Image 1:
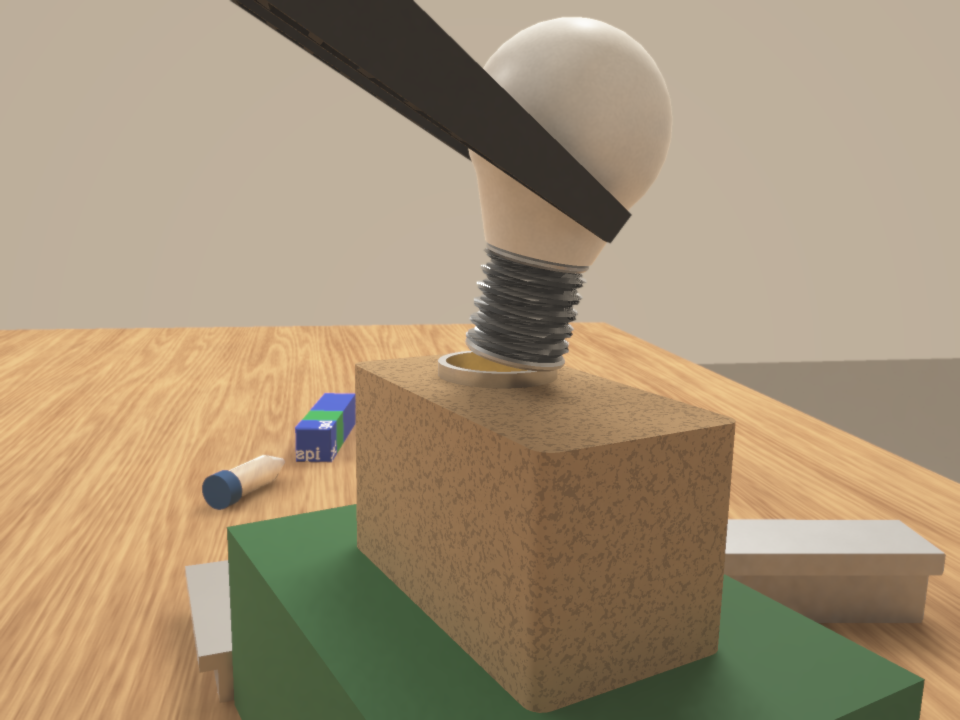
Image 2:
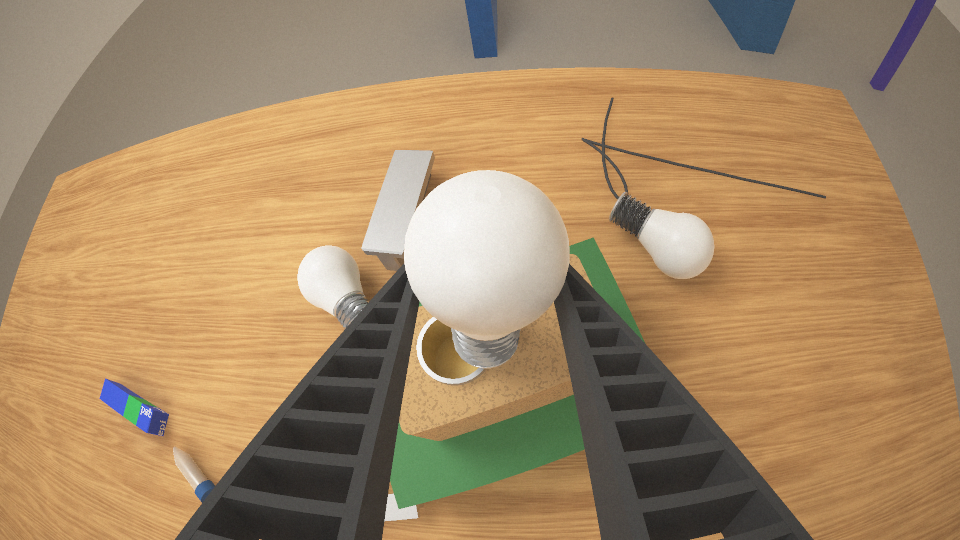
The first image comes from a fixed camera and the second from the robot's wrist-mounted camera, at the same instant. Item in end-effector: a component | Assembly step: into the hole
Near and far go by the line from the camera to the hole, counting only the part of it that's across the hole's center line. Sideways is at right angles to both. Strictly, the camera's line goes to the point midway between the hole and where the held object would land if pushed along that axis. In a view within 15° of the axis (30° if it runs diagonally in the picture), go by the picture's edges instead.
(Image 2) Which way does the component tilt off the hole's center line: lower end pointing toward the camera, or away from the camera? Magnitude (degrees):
Toward, 6 degrees
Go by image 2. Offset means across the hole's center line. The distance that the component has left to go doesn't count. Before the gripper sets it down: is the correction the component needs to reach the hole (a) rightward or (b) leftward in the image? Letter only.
b
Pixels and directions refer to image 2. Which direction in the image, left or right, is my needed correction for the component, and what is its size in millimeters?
Left, 12 mm
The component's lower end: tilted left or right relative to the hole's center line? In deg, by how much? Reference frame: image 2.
Left, 11 degrees
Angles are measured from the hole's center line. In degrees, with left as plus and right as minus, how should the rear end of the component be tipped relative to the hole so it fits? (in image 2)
+11°
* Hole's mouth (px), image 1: (498, 360)
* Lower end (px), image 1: (514, 354)
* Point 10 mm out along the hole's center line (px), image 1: (498, 323)
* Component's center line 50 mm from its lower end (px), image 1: (562, 149)
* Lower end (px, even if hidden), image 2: (485, 339)
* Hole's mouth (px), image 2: (454, 345)
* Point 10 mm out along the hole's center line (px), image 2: (449, 338)
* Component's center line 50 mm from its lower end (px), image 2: (486, 263)
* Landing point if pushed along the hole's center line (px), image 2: (487, 342)
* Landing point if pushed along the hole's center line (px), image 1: (513, 371)
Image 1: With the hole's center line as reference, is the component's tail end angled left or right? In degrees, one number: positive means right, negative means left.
11
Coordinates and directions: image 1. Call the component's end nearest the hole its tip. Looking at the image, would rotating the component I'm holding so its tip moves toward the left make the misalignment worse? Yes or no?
Yes
